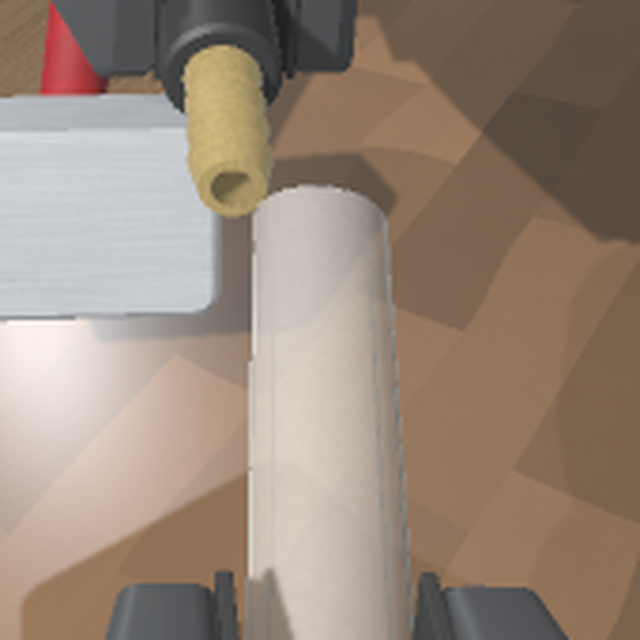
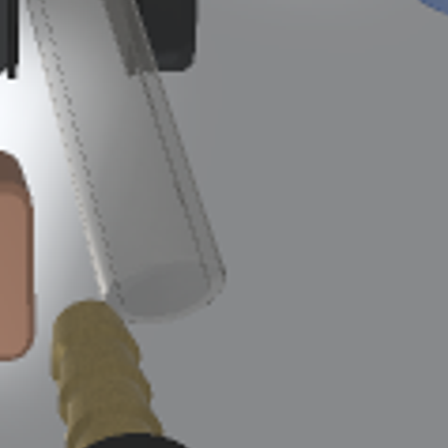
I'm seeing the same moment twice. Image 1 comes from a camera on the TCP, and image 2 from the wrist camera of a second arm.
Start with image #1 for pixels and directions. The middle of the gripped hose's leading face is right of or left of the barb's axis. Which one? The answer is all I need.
right
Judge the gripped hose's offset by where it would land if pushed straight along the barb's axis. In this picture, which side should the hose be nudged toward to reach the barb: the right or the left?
It should be nudged toward the left.
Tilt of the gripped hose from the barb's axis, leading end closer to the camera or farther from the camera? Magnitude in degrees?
19.4 deg closer
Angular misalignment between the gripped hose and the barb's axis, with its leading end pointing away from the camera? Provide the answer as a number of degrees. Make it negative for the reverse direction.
-19.4
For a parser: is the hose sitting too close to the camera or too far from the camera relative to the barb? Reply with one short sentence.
It is too far from the camera.
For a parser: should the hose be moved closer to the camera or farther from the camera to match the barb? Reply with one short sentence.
It should be moved closer to the camera.
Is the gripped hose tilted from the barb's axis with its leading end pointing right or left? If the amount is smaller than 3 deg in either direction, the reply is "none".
right
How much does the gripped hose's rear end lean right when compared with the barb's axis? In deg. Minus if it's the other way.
-7.4
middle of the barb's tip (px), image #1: [232, 188]
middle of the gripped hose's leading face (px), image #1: [319, 219]
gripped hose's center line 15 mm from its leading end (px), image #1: [324, 401]
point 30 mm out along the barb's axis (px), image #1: [262, 502]
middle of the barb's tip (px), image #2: [87, 327]
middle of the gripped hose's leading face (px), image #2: [165, 294]
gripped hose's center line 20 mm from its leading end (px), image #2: [109, 102]
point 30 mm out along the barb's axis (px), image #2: [36, 119]
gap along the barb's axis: 2.0 mm
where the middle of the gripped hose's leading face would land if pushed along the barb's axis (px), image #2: [171, 311]
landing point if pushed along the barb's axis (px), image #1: [316, 202]
